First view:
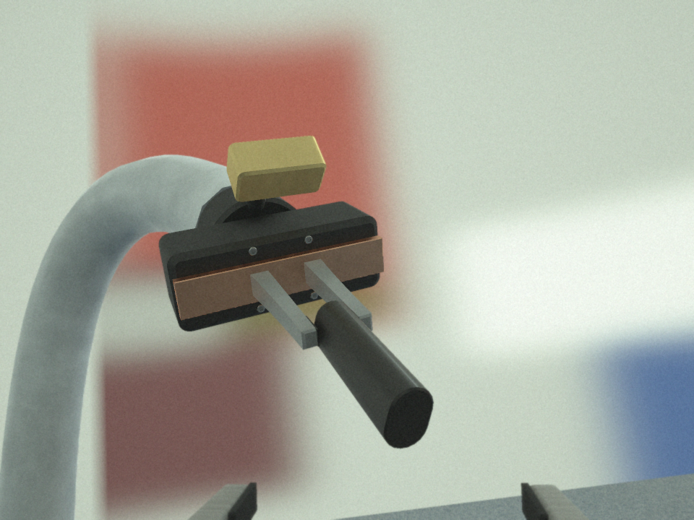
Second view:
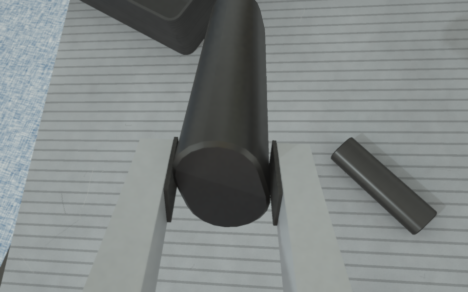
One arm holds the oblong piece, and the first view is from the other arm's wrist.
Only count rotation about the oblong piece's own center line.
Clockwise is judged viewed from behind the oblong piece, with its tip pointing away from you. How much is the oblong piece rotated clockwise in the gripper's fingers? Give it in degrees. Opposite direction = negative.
-18

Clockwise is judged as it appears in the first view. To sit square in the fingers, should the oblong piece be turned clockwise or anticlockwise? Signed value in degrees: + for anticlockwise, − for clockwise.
18

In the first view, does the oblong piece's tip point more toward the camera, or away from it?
toward

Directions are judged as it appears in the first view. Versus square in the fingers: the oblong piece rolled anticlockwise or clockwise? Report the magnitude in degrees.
18° clockwise

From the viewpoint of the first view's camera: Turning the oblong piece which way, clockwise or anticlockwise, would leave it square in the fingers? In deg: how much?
18° anticlockwise
